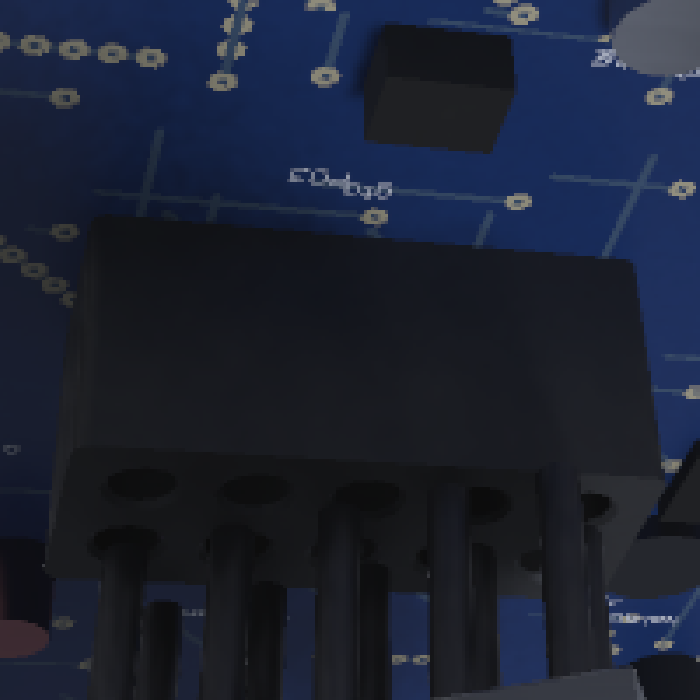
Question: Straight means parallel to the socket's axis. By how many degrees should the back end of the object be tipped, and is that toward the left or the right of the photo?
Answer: 1.9°, toward the right.
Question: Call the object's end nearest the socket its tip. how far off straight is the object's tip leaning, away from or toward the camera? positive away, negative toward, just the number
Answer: +4.8°
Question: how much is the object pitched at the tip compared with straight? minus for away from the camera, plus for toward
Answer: -4.8°
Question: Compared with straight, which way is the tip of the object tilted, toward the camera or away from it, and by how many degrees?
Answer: Away from the camera, 4.8°
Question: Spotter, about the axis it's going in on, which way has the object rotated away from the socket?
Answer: Counterclockwise
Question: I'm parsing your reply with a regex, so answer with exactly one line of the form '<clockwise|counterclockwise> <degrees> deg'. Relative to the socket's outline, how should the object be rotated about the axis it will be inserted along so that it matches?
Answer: clockwise 27.7 deg
